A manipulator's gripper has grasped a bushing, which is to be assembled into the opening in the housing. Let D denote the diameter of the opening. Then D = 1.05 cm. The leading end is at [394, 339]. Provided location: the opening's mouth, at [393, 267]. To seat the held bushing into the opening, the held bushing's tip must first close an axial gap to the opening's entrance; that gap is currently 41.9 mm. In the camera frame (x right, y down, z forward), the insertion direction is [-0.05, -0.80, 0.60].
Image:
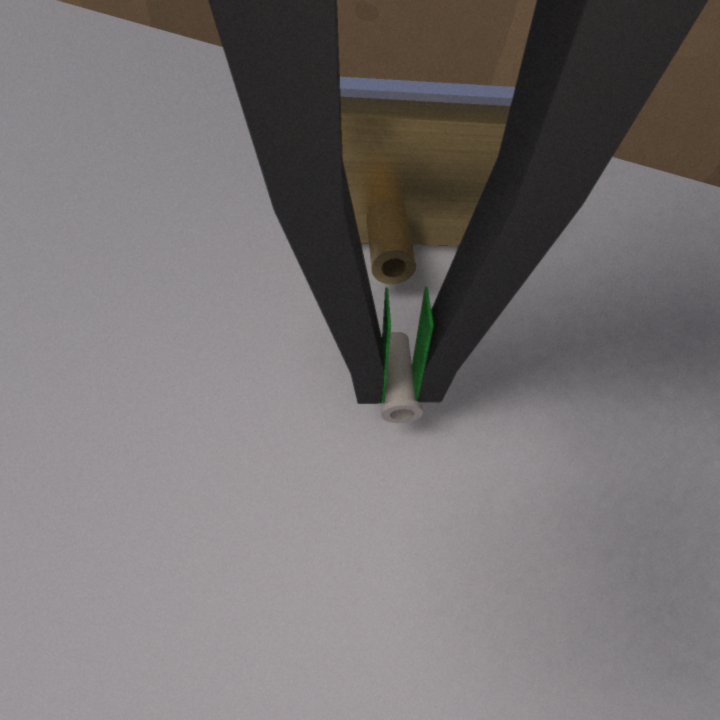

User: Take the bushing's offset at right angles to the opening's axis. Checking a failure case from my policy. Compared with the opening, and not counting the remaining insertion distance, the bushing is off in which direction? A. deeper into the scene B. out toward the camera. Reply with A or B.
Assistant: B
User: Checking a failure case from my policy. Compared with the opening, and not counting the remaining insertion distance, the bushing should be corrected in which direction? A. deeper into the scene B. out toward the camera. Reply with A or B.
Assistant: A
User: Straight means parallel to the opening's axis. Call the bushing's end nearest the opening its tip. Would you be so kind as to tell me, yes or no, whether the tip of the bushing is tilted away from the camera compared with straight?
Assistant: No
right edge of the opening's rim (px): [406, 266]
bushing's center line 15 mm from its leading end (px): [398, 376]
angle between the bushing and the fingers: 93 degrees
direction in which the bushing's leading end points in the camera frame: [-0.04, -0.85, 0.53]
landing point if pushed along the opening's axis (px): [384, 261]
